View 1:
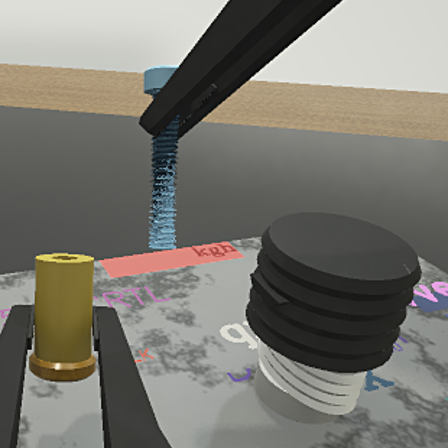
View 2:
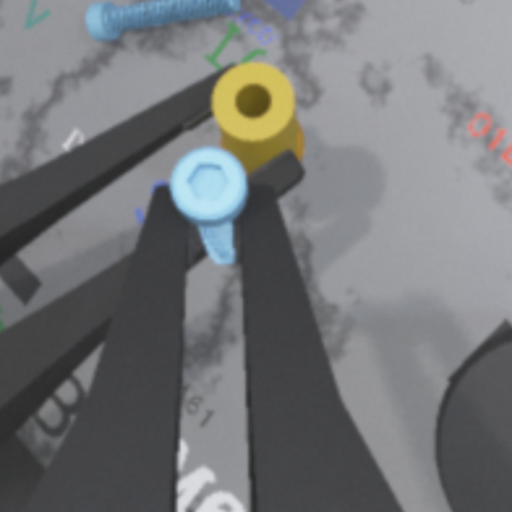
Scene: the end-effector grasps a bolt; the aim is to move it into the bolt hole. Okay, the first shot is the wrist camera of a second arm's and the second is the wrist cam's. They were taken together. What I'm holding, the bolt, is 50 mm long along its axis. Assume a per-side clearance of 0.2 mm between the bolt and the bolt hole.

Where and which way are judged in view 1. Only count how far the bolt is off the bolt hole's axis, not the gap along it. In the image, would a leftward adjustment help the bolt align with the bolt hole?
Yes
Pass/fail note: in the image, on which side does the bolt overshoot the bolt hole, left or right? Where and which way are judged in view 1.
Right
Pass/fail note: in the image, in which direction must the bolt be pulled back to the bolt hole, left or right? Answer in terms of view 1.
Left
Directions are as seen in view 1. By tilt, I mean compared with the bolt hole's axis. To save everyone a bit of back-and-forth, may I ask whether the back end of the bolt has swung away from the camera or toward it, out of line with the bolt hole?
Away
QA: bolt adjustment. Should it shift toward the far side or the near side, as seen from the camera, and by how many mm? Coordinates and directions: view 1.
Far side, 18.9 mm
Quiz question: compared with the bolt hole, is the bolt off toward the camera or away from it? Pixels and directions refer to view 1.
Toward it
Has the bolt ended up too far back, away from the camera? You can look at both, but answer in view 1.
No
